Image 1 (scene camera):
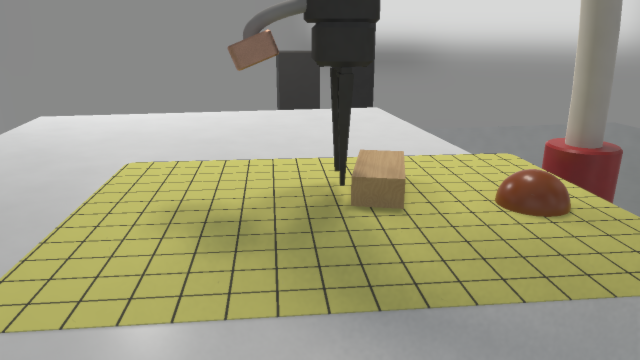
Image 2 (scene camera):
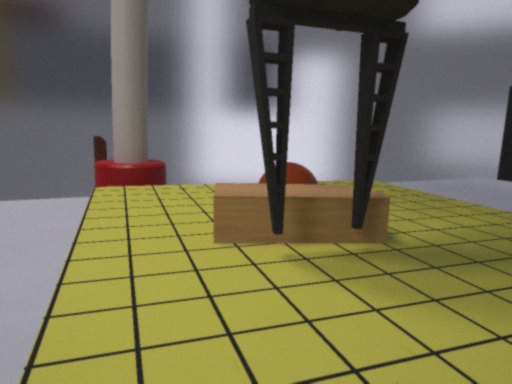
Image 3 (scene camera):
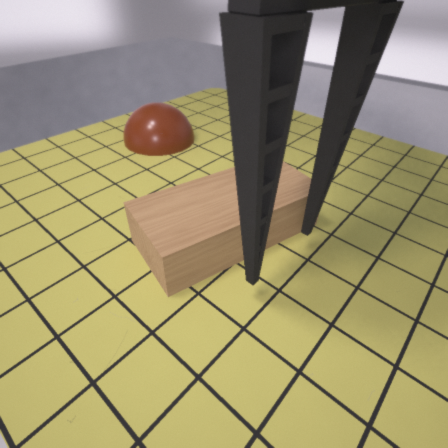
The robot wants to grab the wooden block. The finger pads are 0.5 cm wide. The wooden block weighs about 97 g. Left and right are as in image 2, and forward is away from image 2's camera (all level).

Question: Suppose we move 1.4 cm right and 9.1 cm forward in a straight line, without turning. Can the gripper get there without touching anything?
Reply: No
